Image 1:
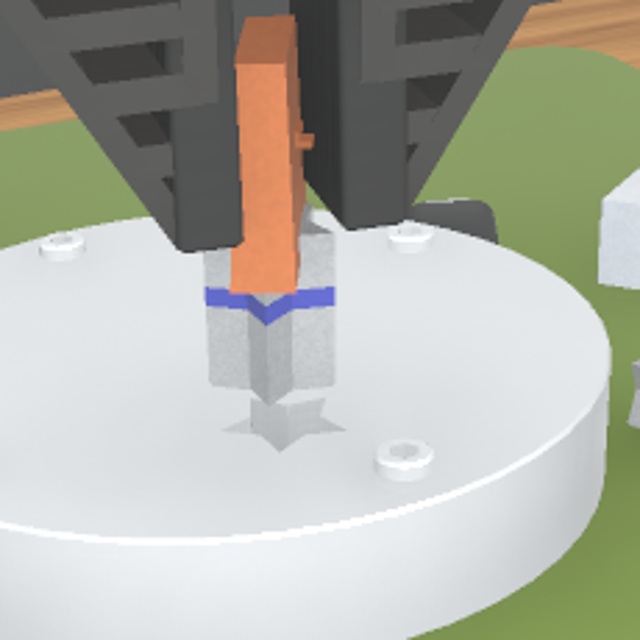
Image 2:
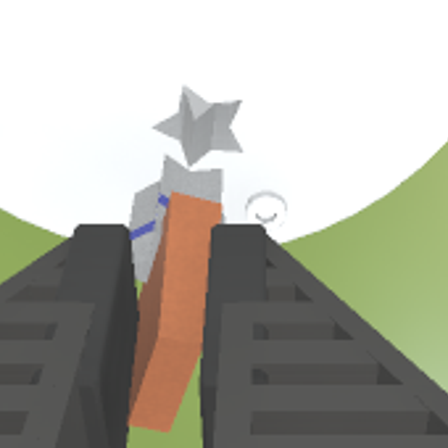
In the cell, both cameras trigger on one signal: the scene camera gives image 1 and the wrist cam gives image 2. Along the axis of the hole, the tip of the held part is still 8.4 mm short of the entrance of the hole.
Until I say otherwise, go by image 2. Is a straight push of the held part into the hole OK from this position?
No. Shift the held part 1.4 mm to the right and 5.9 mm nearer to the camera. Then push it straight in.
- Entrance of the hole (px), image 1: (284, 421)
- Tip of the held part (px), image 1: (273, 377)
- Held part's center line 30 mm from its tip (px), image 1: (266, 106)
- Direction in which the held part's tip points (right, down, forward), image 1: [0.07, 0.85, 0.52]
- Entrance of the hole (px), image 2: (201, 127)
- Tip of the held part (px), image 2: (184, 191)
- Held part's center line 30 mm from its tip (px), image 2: (168, 343)
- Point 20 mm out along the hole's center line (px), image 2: (193, 205)
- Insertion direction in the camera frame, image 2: [0.00, -0.60, 0.80]
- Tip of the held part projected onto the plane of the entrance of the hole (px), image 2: (188, 160)
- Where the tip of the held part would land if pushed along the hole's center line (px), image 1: (276, 446)
